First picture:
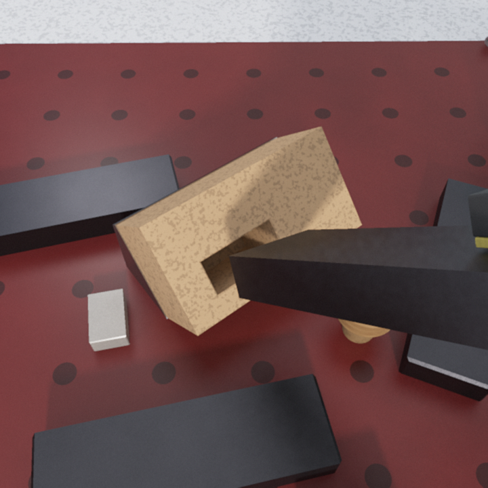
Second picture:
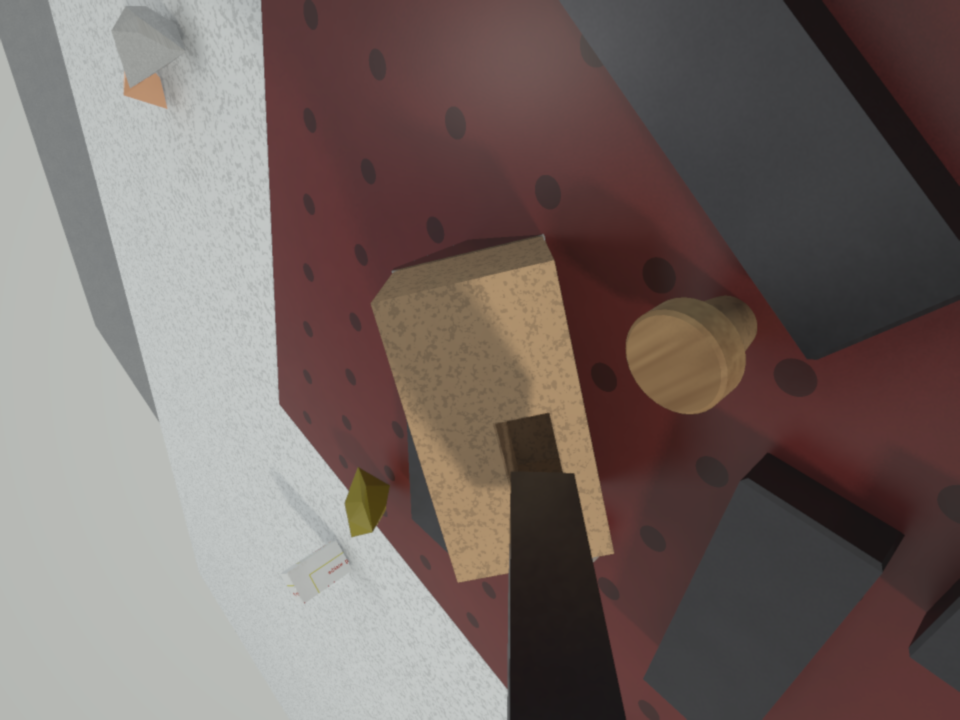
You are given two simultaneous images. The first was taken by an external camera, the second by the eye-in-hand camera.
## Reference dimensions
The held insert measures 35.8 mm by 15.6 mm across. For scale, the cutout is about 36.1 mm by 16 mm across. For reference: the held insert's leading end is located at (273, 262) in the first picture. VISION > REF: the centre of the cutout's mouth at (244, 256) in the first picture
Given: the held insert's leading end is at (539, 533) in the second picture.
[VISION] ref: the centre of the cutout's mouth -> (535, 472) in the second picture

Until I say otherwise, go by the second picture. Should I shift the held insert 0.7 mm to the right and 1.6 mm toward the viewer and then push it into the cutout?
No. Tilt the held insert's back end 4.0° away from the viewer, pivoting on its tip. Roll it 13.8° anticlockwise, as seen from its back end. Then make that move, and slide it straight in.
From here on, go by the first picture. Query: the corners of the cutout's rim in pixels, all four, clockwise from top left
(200, 262), (269, 219), (284, 251), (218, 295)
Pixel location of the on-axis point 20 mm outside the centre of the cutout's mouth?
(267, 260)
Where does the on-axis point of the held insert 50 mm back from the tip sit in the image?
(368, 269)
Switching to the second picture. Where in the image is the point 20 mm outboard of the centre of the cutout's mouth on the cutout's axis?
(540, 511)
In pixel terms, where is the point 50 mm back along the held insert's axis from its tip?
(552, 687)
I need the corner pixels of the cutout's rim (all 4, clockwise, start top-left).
(495, 424), (549, 413), (573, 518), (522, 528)
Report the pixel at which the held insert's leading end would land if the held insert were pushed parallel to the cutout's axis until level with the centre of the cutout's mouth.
(533, 477)
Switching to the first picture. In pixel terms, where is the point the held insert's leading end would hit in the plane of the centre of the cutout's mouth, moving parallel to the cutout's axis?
(240, 256)
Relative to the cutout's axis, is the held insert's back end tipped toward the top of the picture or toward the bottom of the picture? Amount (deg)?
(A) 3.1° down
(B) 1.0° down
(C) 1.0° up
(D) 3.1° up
D
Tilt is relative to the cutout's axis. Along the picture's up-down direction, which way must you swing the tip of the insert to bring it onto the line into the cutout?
Upward
